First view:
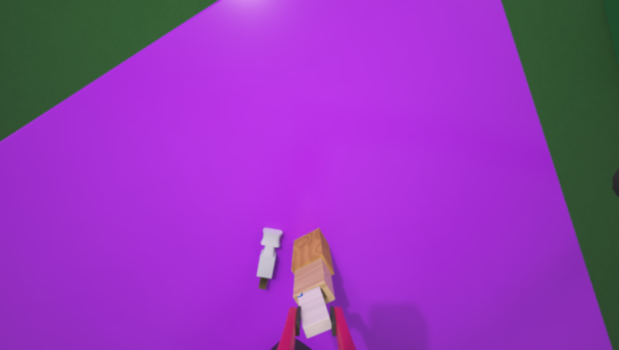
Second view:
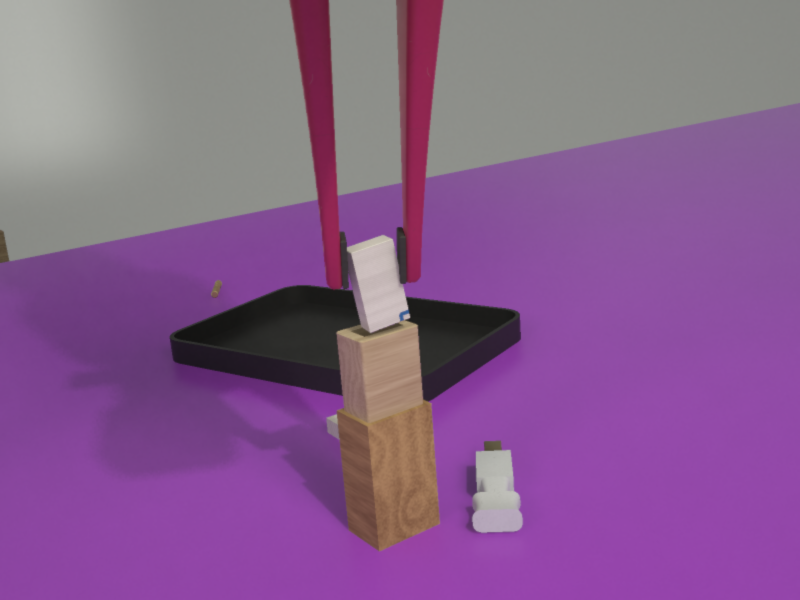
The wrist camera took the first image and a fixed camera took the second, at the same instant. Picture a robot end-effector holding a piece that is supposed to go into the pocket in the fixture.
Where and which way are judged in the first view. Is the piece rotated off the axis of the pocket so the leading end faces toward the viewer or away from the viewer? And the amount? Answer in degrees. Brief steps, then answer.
Leading end at (309, 295)
20 mm back along its center line: (315, 316)
If it were straight, that would be at (310, 319)
The difference has a component of 1.7 px toward the viewer
At about 1.47 px/mm, that's 1.7 / 1.47 = 1.2 mm
Its rear end leans asin(1.2 / 20) = 3° that way, so its leading end points away from the viewer
Final answer: away, 3 deg
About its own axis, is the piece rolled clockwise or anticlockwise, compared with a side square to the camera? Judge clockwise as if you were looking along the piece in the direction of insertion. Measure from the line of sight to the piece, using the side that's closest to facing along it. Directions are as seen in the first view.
anticlockwise
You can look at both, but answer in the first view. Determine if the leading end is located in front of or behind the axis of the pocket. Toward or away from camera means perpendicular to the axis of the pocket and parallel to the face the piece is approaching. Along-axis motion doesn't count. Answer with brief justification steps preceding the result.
The first view: leading end at (309, 295), pocket at (314, 298)
The second view: leading end at (385, 322), pocket at (377, 328)
Let g be the gap along the axis, d the offset away from the first view's camera, and s the offset to the right in the first view
s ≈ -2.6 mm
In the first view it looks -1.9 mm out along the axis: 0.63 g + 0.78 d + 0.01 s = -1.9
In the second view it looks 1.6 mm out along the axis: 0.95 g + 0.31 d - 0.04 s = 1.6
Solving: g = 3.2 mm, d = -5.0 mm
Final answer: in front
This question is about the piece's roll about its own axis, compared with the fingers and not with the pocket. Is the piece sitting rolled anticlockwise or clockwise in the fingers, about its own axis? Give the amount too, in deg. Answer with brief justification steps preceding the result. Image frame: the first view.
Across its leading end, its midline runs from (298, 299) to (320, 290)
Square in the fingers, that would run from (298, 296) to (321, 294)
So it's rolled about 18° anticlockwise
Final answer: anticlockwise, 18 deg
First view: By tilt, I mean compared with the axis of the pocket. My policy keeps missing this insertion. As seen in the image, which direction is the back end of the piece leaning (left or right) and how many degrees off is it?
Right, 8 degrees
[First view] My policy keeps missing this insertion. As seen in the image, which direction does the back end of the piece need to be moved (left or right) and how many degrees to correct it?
Left, 8 degrees
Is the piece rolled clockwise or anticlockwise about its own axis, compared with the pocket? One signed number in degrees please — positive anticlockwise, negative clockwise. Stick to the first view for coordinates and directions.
-11
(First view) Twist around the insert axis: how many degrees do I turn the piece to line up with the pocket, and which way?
11°, counterclockwise
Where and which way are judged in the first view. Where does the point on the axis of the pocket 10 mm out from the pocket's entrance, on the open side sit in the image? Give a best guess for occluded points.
(314, 309)
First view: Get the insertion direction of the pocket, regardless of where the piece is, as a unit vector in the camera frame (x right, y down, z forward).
[-0.03, -0.24, 0.97]
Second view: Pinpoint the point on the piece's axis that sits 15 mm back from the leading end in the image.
(376, 281)
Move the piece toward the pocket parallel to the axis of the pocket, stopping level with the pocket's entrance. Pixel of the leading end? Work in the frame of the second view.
(386, 331)
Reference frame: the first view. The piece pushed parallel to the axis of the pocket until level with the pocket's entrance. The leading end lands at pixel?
(309, 292)
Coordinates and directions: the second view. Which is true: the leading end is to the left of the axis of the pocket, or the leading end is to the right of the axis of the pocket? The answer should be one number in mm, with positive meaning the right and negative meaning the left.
3.2
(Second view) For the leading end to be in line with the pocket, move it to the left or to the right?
left
